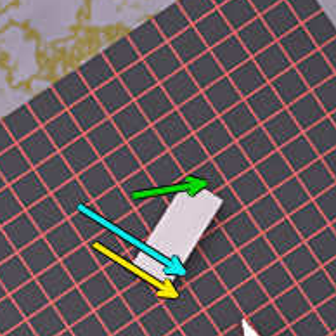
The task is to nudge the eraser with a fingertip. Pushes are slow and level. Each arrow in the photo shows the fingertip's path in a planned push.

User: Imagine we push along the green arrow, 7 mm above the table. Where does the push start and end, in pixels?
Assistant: From [134, 195] to [203, 183]

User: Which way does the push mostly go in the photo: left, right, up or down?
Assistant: right

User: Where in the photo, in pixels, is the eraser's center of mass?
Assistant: [176, 236]

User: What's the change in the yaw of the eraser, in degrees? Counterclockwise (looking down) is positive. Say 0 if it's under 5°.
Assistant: -23
